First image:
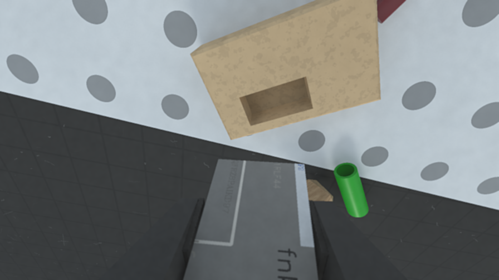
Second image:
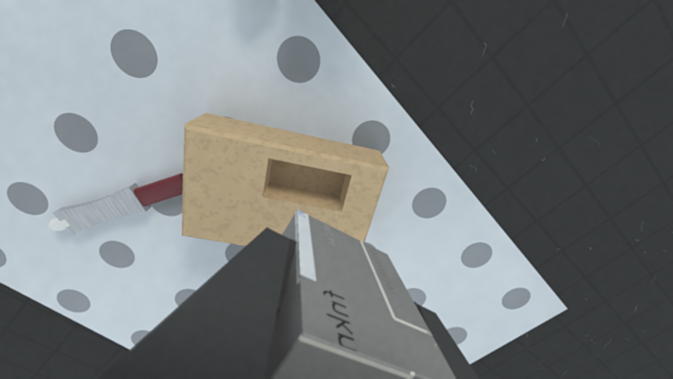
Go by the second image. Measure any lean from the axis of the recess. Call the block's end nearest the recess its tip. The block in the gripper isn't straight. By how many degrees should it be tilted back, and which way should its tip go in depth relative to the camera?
5°, tip toward the camera
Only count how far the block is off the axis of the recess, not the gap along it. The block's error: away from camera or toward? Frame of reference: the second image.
Toward the camera.
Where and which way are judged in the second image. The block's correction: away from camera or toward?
Away from the camera.
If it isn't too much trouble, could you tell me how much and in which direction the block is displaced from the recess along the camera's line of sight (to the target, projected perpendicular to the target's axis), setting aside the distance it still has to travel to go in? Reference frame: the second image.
2.3 mm toward the camera
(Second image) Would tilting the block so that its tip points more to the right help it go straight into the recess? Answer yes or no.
yes
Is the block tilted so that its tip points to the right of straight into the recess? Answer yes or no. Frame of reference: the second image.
no
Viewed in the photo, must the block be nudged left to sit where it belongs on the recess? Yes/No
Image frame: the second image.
Yes
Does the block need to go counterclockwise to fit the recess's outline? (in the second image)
Yes
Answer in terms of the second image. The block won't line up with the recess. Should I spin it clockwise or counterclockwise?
Spin it 19° counterclockwise.
